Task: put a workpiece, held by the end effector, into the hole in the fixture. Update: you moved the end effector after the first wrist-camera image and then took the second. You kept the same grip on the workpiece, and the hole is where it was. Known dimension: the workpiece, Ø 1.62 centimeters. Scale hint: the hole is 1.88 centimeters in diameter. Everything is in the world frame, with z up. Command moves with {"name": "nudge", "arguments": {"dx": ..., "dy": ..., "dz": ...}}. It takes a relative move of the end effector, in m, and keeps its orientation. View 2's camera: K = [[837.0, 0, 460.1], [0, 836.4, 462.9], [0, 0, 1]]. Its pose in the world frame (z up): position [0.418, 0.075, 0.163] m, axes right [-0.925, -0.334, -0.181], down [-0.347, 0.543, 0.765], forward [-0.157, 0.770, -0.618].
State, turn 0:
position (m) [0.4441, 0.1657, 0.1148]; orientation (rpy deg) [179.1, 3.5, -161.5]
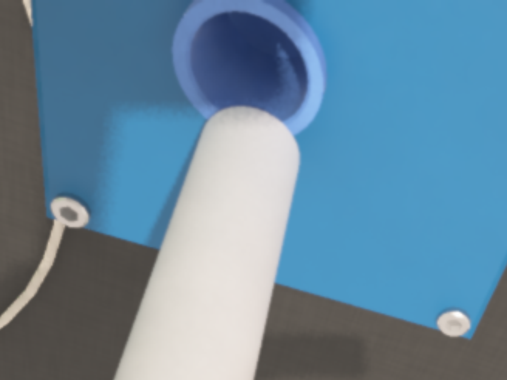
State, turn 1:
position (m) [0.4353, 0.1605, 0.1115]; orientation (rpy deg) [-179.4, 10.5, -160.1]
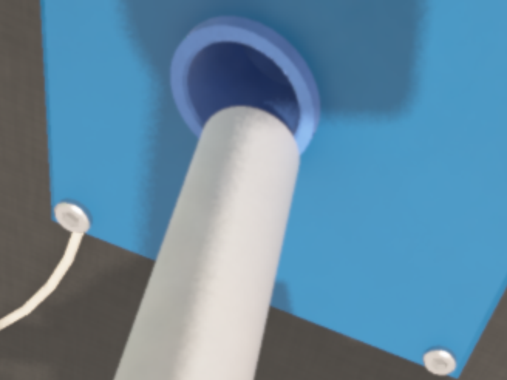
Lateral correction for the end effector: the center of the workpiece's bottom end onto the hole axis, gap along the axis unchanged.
{"name": "nudge", "arguments": {"dx": 0.0030, "dy": -0.0074, "dz": 0.0000}}
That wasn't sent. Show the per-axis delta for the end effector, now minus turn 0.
[-0.0088, -0.0052, -0.0033]
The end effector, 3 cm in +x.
{"name": "nudge", "arguments": {"dx": 0.0300, "dy": 0.0000, "dz": 0.0000}}
